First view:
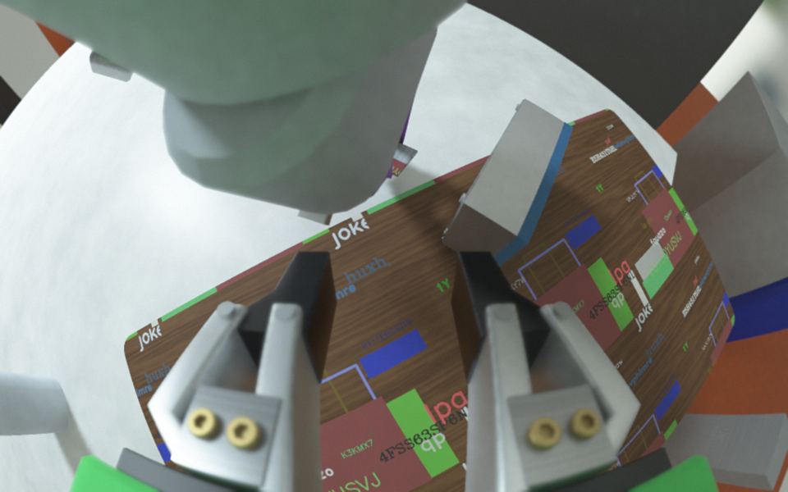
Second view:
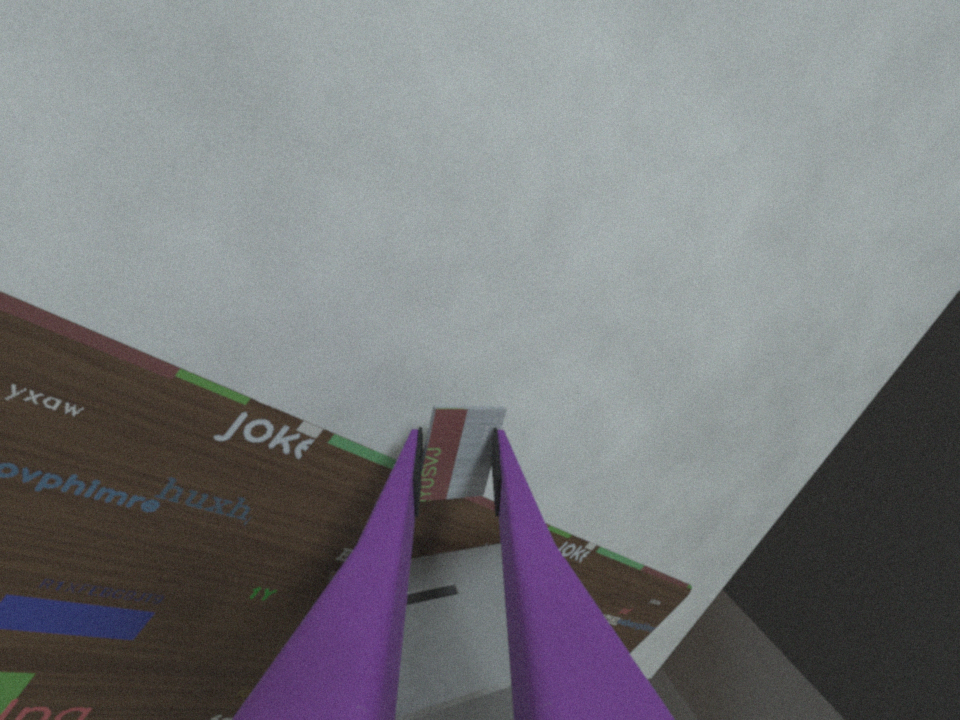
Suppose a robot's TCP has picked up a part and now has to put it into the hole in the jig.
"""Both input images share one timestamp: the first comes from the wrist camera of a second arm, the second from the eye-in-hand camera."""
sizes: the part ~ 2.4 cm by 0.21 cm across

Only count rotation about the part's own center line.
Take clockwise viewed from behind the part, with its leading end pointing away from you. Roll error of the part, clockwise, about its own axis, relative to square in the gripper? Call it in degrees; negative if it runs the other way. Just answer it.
-24.2
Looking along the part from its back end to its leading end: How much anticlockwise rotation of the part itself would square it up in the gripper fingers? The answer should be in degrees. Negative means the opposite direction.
-24.2
